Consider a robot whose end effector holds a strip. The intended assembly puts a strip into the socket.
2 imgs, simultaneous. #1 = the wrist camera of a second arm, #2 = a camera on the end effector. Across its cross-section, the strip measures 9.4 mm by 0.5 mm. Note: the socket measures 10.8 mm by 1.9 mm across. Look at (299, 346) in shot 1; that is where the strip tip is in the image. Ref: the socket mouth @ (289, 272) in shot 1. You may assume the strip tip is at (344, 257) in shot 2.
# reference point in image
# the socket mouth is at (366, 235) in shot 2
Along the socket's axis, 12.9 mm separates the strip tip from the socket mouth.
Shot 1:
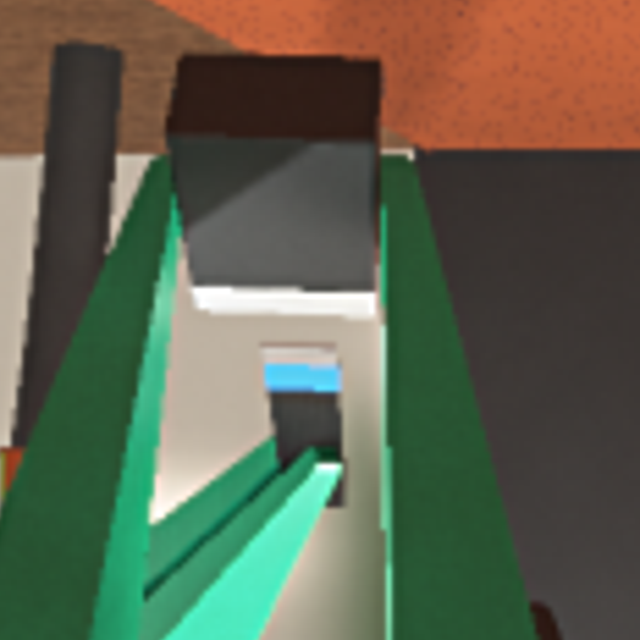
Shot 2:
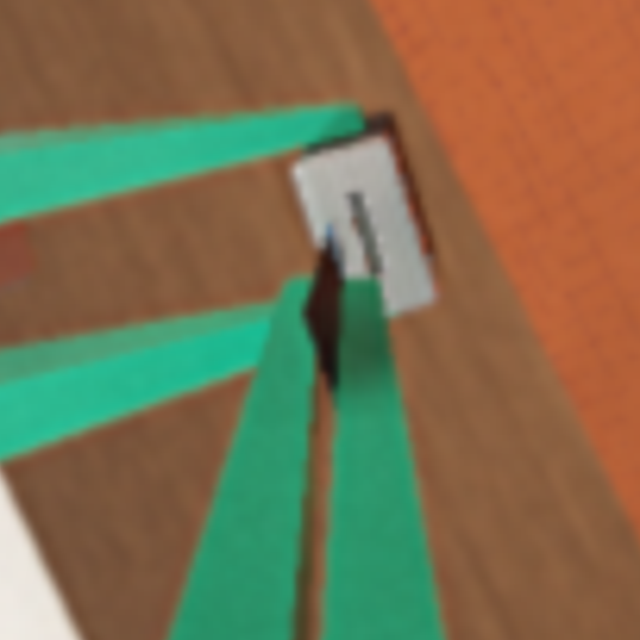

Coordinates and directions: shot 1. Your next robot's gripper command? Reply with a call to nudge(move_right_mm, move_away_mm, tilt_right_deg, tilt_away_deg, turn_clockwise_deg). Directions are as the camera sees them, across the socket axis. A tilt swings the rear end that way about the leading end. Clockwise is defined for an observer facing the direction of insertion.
nudge(-0.5, 2.1, -1, 0, 0)

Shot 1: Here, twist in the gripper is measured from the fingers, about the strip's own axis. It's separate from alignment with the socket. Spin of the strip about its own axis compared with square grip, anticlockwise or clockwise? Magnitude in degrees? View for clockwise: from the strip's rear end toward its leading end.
16.5° anticlockwise
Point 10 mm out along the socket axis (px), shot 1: (293, 319)
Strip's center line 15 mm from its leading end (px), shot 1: (305, 407)
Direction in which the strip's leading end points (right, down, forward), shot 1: [-0.02, -0.64, -0.77]
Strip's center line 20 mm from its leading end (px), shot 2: (335, 298)
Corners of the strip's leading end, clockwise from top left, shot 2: (329, 218), (333, 217), (359, 295), (355, 296)
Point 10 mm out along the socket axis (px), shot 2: (364, 253)
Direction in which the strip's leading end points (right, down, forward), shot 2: [-0.01, -0.22, 0.97]
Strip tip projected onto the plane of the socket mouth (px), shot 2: (349, 234)
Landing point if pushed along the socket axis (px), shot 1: (294, 286)
